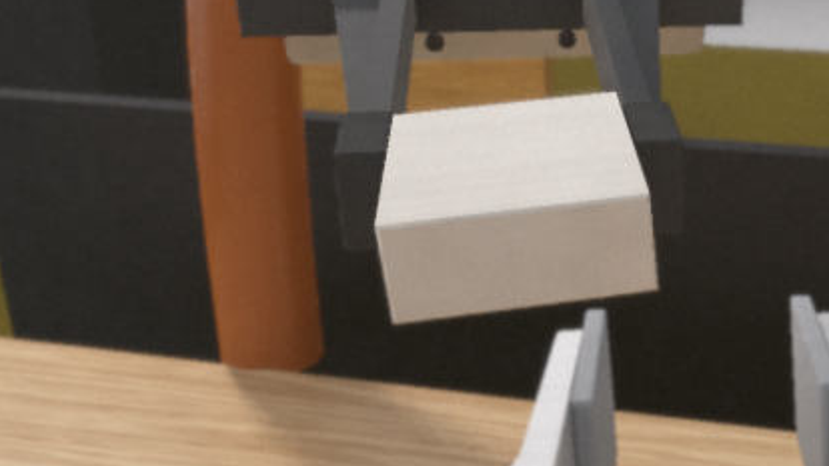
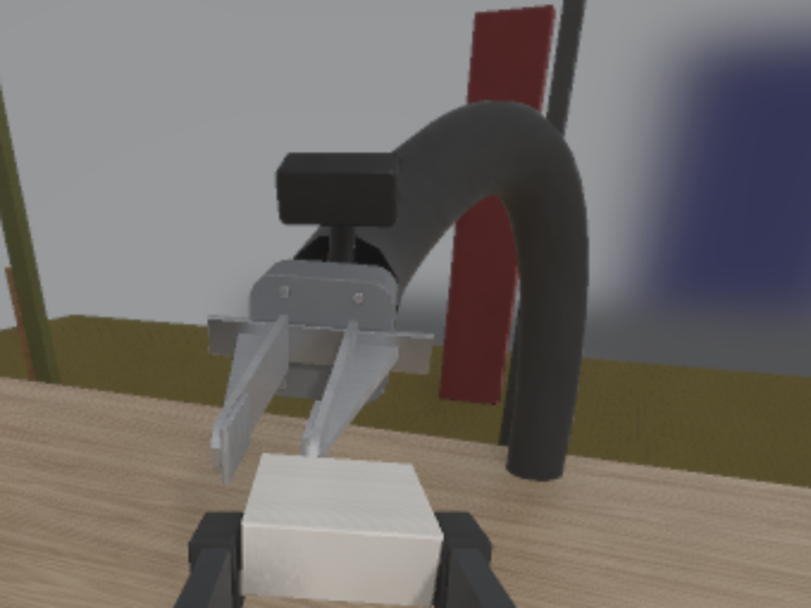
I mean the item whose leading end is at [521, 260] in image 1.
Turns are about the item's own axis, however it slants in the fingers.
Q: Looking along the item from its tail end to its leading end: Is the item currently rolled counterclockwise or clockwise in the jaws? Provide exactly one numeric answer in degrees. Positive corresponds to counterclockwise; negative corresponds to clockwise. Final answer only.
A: -4
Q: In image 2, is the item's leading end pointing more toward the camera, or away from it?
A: Away
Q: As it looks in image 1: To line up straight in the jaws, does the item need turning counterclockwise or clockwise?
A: Clockwise
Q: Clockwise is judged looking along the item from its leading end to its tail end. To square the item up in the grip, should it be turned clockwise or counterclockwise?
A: Clockwise
